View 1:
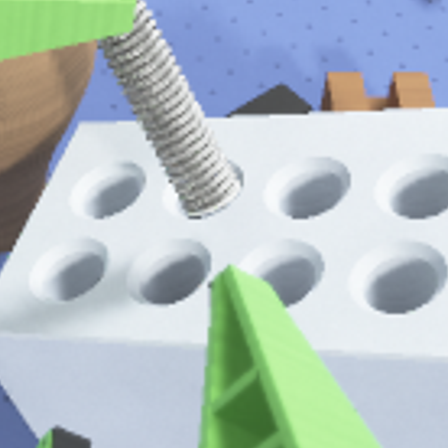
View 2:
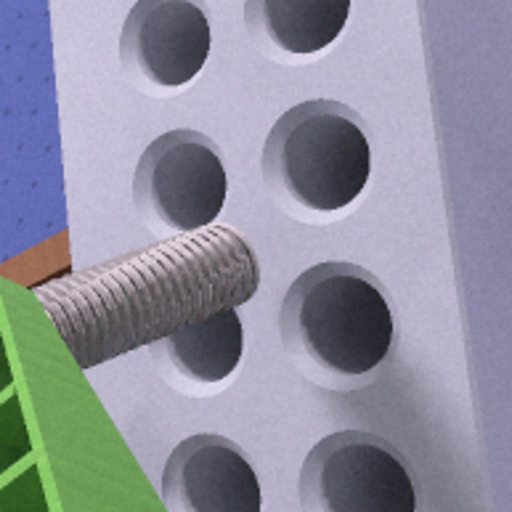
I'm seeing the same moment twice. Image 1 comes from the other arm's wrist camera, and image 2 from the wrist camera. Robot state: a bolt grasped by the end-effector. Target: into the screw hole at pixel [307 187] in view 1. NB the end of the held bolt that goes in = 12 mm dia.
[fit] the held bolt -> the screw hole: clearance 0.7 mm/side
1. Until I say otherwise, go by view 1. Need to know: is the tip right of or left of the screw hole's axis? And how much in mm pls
left, 17.6 mm
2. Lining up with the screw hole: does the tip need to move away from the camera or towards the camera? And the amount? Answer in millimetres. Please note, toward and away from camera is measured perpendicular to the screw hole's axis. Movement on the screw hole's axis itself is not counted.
away, 4.3 mm
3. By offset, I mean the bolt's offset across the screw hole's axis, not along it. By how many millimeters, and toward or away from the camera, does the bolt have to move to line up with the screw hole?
4.3 mm away from the camera.
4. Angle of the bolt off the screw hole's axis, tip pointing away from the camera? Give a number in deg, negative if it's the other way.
-20
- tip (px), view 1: (214, 200)
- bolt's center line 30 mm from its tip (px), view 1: (141, 62)
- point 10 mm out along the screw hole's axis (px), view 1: (293, 150)
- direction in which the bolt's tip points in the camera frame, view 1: [0.46, 0.83, 0.31]
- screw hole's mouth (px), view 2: (180, 186)
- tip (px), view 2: (229, 262)
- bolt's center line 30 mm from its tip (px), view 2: (62, 327)
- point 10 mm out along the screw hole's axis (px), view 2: (141, 182)
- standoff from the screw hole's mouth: 9.4 mm
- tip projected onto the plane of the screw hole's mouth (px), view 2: (264, 263)
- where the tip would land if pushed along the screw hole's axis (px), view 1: (228, 234)
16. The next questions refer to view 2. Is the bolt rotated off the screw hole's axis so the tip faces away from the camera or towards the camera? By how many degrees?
towards, 12°
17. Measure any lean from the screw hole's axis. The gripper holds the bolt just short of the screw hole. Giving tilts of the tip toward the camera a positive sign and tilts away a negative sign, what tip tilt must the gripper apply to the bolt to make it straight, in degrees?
-12°
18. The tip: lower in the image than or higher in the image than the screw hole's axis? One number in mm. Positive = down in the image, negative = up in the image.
10.4
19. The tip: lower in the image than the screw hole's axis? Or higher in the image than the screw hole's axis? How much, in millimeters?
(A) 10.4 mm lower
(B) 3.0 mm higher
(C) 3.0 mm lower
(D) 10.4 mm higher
A
